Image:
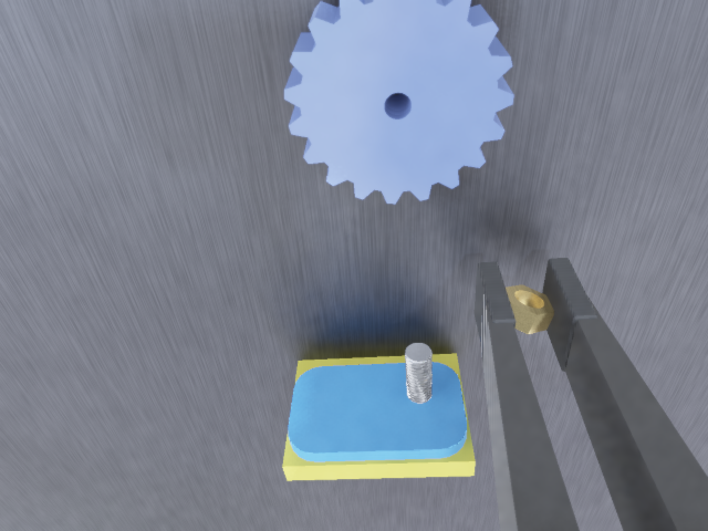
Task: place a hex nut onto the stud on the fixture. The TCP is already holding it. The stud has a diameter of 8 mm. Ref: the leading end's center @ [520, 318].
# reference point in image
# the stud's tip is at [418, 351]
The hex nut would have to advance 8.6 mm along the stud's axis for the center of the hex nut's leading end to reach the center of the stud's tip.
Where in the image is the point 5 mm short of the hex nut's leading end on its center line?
[527, 304]
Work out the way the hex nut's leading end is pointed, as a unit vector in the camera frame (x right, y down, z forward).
[-0.20, 0.84, 0.50]
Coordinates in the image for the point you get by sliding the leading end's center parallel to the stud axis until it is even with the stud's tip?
[517, 340]
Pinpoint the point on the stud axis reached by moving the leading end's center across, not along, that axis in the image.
[417, 331]
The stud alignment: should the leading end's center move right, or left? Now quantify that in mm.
Left, 27.7 mm
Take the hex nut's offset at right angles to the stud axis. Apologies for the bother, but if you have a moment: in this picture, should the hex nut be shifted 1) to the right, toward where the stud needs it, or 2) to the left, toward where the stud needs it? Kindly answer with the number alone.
2
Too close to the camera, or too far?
Too far.
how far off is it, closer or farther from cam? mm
farther, 8.1 mm
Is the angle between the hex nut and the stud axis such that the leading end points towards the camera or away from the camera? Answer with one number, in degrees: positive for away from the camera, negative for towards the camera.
-11
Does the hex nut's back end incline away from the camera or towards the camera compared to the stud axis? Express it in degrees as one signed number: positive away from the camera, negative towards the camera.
11
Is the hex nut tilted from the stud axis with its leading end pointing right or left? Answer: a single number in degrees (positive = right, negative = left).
-15
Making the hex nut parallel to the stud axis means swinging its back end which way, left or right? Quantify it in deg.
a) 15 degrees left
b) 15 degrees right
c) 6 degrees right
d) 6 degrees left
a
